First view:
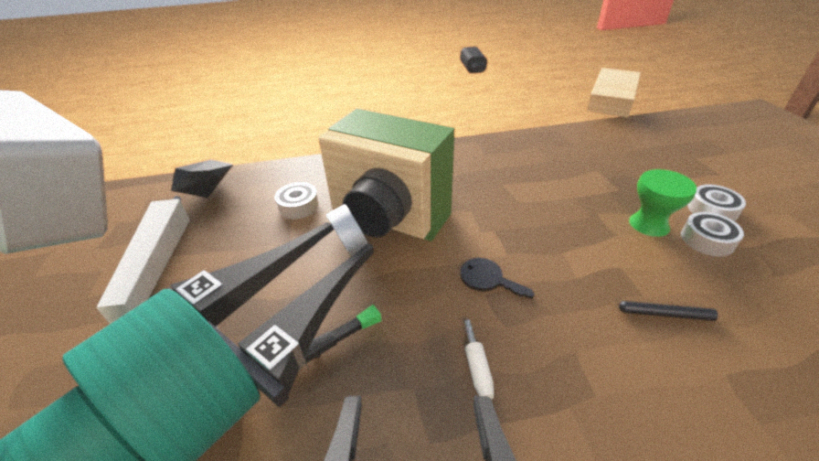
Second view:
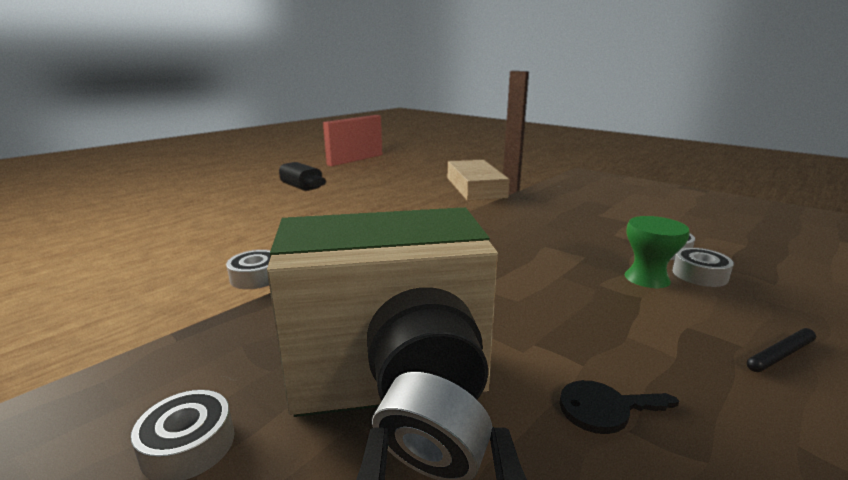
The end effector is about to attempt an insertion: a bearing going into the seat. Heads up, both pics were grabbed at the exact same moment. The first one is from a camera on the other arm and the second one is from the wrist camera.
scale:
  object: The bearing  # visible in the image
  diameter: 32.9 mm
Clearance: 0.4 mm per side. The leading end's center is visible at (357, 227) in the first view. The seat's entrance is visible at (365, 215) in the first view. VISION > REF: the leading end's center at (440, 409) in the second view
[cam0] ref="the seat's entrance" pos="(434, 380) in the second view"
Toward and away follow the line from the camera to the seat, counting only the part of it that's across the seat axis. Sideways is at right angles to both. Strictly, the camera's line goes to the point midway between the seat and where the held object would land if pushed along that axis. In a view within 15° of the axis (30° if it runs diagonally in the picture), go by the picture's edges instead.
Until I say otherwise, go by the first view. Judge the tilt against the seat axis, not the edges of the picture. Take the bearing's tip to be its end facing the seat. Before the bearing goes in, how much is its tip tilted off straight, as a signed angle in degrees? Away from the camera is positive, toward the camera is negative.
-34°
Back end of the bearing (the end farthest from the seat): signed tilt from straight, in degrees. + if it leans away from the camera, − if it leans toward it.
34°
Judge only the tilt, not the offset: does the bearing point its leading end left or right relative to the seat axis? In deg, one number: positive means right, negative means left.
+17
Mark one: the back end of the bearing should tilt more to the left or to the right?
right
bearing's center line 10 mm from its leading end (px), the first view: (343, 235)
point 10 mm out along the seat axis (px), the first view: (357, 224)
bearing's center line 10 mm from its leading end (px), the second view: (426, 438)
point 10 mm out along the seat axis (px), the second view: (440, 402)
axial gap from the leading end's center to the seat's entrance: 10.1 mm
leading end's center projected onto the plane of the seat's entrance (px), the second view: (434, 387)
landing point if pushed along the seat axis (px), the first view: (366, 218)
